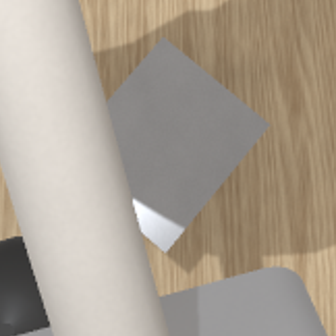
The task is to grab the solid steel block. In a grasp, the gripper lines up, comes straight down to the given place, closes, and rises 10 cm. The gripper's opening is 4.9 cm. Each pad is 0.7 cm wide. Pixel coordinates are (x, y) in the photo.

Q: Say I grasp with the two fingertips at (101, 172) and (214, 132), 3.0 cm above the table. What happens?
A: A finger hits the solid steel block on the way in.
